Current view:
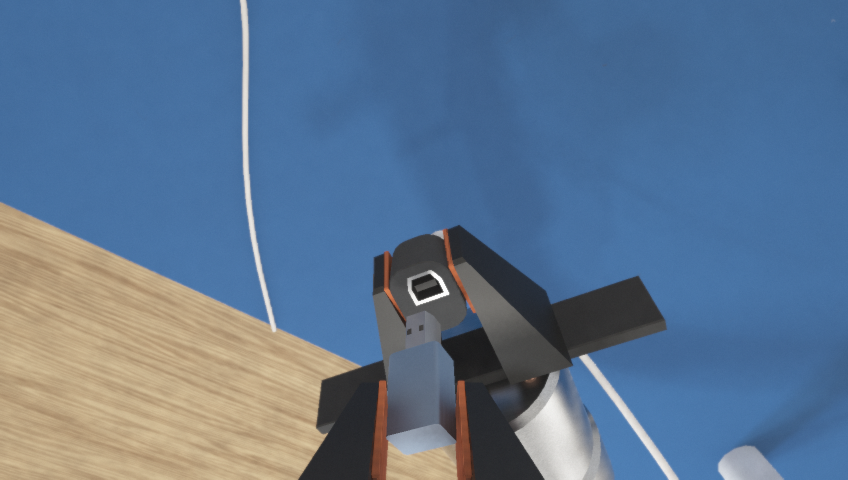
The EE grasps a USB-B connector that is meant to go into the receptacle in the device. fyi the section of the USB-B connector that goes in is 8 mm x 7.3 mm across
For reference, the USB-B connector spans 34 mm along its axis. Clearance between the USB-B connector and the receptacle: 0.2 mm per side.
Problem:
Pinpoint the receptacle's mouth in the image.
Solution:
(425, 287)

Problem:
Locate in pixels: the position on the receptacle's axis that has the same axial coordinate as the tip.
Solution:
(425, 309)

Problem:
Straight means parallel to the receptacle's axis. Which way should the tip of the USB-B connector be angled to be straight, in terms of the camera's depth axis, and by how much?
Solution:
Away from the camera, 12°

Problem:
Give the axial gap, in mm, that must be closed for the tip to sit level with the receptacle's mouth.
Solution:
10.5 mm

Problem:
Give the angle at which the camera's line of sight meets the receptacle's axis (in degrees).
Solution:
35

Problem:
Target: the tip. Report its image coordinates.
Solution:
(421, 320)

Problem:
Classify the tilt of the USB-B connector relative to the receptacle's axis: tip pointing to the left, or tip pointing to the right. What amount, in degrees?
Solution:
0°

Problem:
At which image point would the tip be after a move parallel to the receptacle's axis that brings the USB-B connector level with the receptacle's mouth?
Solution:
(422, 298)

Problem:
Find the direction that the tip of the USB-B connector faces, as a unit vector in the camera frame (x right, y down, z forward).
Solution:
[0.00, -0.66, 0.75]

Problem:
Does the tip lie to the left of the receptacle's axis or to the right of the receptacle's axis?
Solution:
Left

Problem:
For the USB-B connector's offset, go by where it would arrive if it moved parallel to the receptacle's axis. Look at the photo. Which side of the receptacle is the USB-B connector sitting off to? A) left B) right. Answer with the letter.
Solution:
A

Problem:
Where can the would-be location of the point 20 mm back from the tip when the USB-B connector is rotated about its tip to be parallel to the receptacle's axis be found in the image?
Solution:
(420, 373)

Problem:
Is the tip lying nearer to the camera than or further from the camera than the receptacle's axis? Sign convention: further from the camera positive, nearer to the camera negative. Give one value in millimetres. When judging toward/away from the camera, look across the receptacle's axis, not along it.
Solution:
3.9

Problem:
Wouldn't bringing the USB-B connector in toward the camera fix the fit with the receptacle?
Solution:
Yes

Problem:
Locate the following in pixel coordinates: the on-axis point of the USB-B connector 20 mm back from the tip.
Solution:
(421, 384)
